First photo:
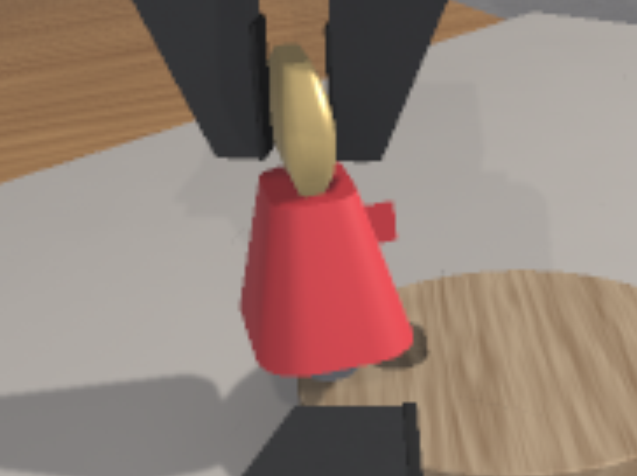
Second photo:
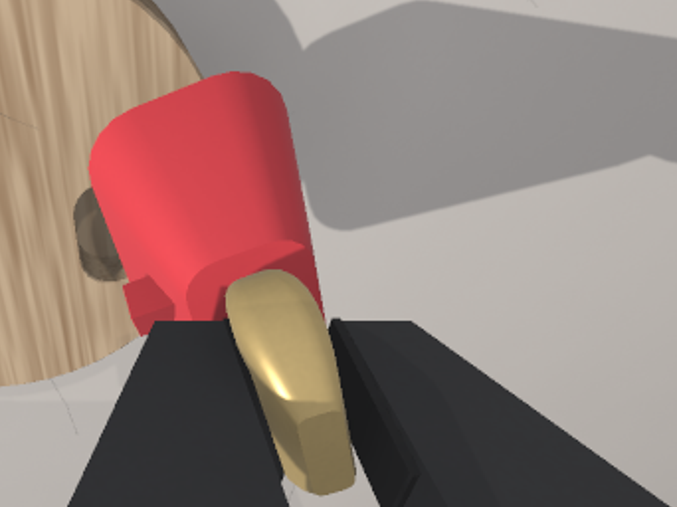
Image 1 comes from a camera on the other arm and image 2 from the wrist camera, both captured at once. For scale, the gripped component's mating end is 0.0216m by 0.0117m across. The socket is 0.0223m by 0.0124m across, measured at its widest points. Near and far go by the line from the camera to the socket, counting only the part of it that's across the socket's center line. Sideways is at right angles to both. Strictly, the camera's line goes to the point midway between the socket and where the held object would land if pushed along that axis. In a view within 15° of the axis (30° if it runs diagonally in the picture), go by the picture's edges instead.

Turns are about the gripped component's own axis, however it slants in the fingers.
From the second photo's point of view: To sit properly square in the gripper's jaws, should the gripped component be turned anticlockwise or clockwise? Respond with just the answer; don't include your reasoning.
clockwise
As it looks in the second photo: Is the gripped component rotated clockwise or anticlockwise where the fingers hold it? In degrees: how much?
anticlockwise, 22.1 deg
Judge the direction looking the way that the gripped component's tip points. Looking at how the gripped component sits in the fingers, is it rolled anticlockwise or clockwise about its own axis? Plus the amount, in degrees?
anticlockwise, 22.1 deg
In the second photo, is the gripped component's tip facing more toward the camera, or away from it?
away
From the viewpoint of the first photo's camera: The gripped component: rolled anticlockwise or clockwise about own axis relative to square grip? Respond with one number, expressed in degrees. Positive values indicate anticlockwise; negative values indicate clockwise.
+22.1
